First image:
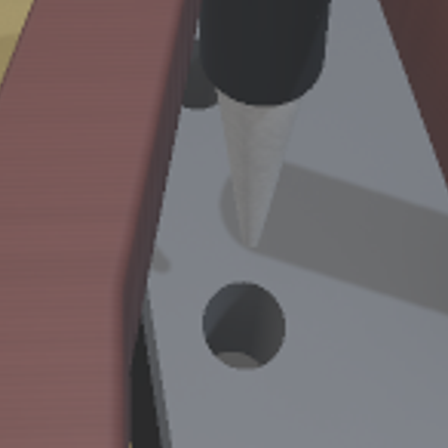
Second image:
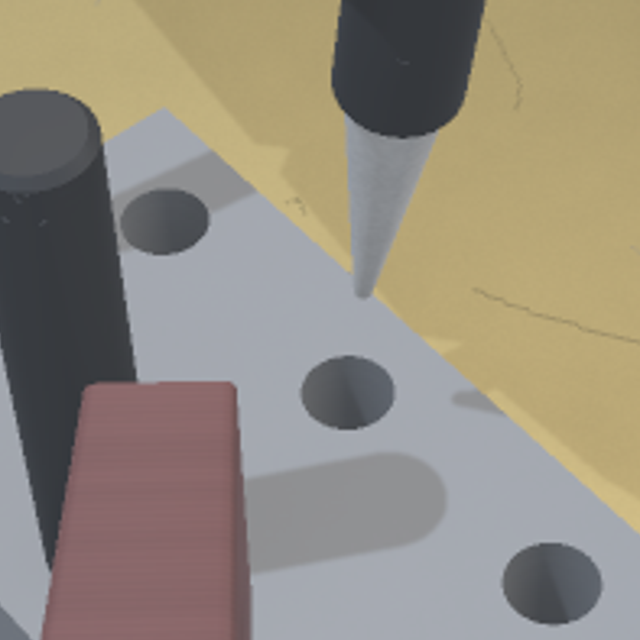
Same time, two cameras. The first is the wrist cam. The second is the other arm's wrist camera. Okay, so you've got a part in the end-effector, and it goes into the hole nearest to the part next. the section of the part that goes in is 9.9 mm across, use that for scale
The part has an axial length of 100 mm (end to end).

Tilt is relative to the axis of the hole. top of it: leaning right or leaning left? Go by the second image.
right
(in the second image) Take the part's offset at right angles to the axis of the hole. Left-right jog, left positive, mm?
2.0 mm
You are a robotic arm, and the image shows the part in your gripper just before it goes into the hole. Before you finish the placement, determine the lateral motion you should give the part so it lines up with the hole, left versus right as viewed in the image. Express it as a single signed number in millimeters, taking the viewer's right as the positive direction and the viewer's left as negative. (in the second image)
-2.0 mm
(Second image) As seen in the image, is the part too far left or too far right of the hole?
Too far right
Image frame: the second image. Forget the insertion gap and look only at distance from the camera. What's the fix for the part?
Move it away from the camera.
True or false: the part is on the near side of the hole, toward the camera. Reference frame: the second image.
True
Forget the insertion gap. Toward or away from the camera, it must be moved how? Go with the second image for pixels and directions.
Away from the camera
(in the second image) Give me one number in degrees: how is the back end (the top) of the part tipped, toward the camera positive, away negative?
+10°
